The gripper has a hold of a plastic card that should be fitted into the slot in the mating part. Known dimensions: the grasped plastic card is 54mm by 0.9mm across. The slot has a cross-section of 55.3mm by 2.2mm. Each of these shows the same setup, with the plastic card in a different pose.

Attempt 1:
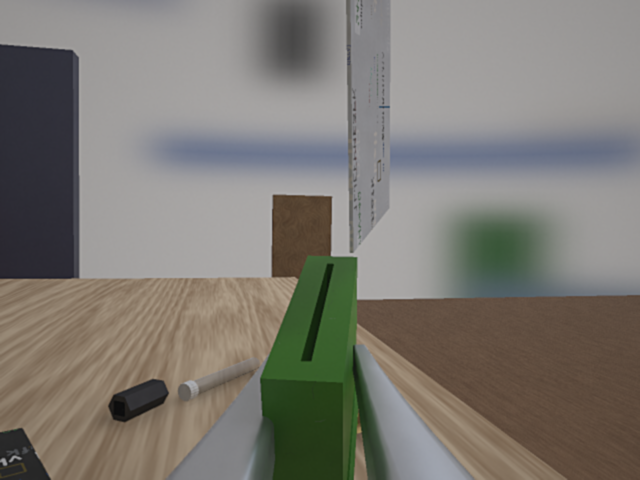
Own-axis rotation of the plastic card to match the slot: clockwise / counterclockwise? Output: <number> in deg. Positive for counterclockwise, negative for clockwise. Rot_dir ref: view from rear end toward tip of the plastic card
+10
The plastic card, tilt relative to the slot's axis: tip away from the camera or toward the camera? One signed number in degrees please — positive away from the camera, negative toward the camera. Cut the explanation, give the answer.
-4
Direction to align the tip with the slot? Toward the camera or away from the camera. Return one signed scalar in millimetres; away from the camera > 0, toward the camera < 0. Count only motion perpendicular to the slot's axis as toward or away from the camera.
-18.7
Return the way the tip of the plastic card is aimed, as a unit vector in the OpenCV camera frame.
[0.03, 0.97, 0.24]

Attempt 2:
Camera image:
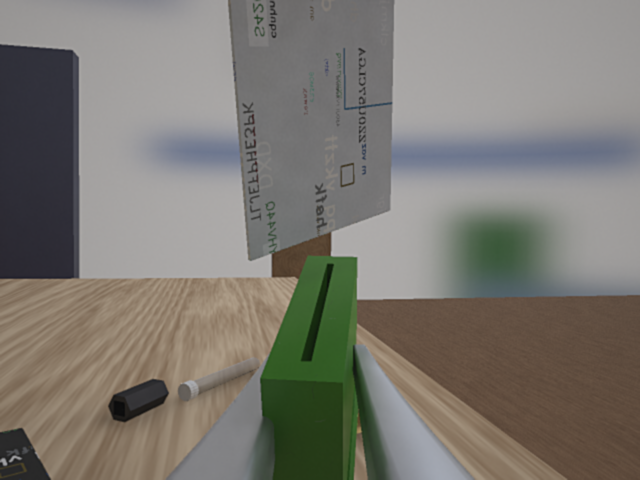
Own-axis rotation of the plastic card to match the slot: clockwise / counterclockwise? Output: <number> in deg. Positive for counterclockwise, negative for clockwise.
+38
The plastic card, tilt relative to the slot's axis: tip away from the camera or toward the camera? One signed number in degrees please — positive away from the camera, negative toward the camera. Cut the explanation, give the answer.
+2
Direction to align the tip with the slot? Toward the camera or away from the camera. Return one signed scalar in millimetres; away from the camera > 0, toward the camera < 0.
-15.2
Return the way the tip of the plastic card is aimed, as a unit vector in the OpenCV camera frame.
[0.03, 0.94, 0.33]

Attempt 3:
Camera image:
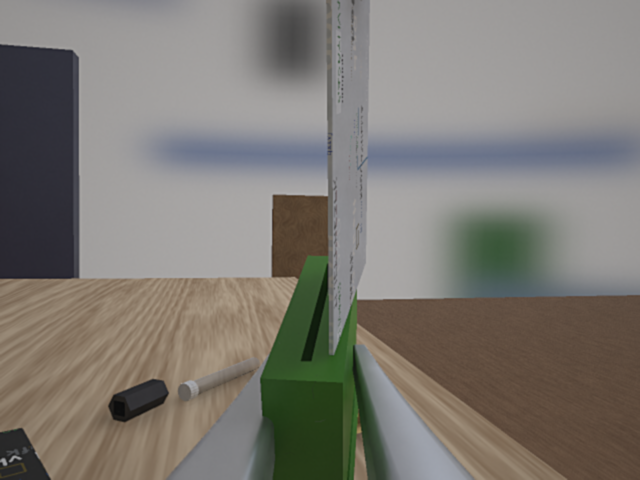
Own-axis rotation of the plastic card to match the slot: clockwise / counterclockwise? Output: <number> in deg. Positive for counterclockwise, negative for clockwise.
+6
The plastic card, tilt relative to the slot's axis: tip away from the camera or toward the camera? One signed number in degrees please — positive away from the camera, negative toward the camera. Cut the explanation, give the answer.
0
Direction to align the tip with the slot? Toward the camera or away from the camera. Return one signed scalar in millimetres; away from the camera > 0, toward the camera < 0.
-0.9
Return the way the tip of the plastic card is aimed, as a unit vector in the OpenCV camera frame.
[0.01, 0.95, 0.30]

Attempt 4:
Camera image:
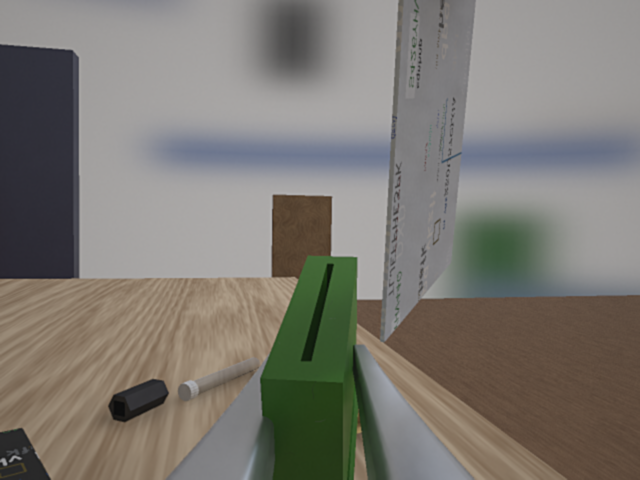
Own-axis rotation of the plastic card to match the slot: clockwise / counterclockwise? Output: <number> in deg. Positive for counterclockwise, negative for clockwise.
+21
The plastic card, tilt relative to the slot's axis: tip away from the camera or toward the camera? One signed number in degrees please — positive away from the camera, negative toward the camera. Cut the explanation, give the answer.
-1
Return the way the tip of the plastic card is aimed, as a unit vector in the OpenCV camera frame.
[-0.01, 0.96, 0.29]

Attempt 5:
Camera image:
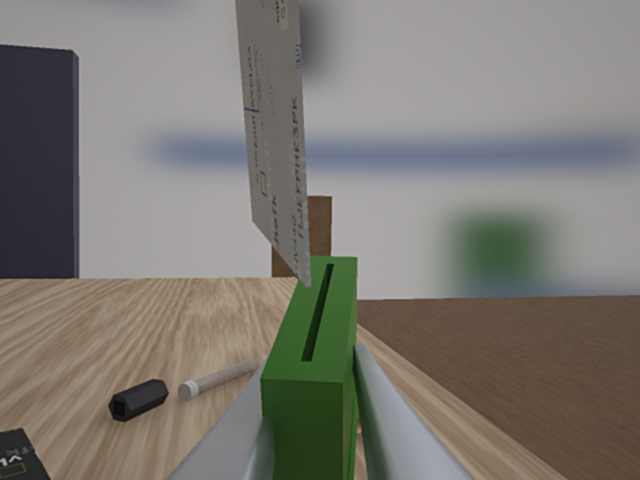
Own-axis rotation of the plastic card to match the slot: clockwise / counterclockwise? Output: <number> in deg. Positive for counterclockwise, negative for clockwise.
-24
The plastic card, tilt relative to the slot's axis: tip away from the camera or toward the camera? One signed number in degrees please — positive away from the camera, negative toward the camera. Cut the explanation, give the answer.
-1
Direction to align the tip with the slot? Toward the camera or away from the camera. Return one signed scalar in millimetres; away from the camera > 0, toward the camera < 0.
-0.8
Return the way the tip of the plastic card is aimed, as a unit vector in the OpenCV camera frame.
[0.04, 0.95, 0.30]

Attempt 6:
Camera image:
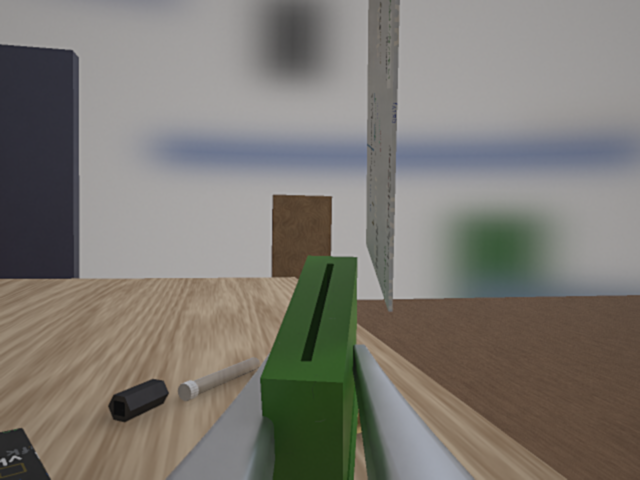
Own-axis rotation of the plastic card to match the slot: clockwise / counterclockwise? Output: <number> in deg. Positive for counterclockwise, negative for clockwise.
-6
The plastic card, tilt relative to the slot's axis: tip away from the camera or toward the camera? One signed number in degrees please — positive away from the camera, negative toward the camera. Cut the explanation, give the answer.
-3
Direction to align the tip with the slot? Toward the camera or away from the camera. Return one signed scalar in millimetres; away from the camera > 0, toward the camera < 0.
-12.7
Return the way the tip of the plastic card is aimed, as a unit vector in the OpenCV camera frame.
[0.01, 0.97, 0.26]
